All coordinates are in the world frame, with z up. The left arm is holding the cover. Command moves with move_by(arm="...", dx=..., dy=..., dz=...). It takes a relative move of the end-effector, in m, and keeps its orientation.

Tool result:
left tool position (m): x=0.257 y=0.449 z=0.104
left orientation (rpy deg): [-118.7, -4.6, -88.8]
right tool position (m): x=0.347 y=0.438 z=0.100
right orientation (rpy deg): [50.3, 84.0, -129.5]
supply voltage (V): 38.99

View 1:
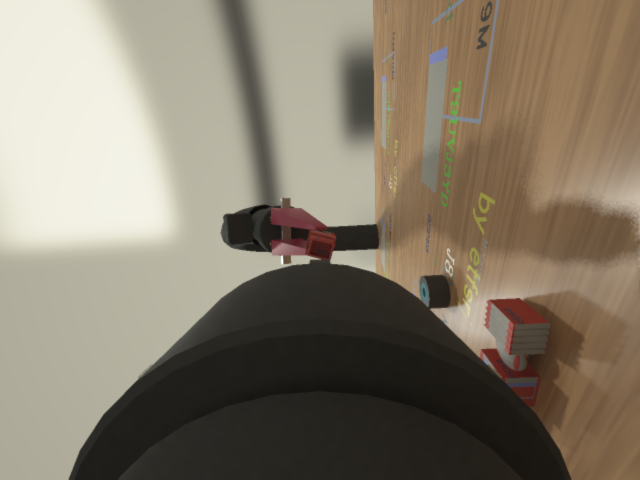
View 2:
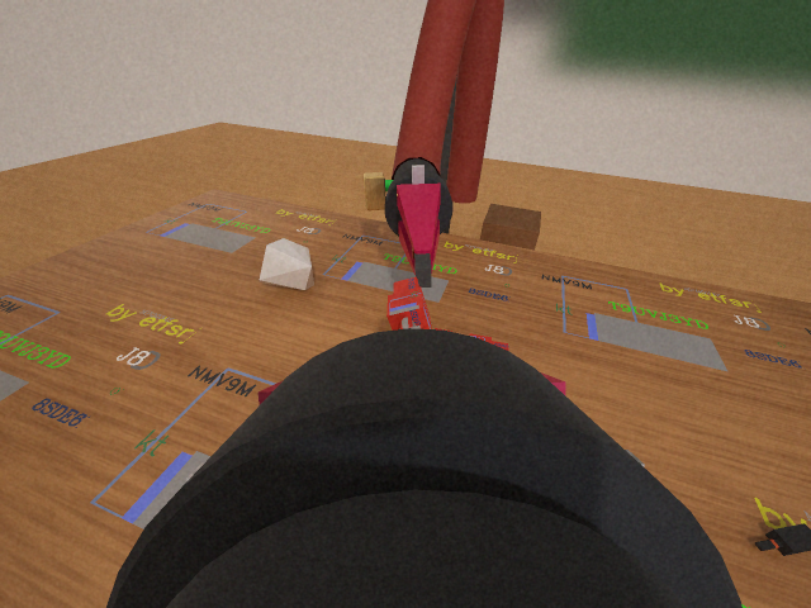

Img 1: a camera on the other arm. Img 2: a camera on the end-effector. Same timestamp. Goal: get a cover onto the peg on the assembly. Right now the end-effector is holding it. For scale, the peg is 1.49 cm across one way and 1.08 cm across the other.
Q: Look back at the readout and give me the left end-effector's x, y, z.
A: x=0.257 y=0.449 z=0.104
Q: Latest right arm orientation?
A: [50.3, 84.0, -129.5]
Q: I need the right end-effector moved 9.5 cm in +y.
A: move_by(arm="right", dx=0.000, dy=0.095, dz=0.000)
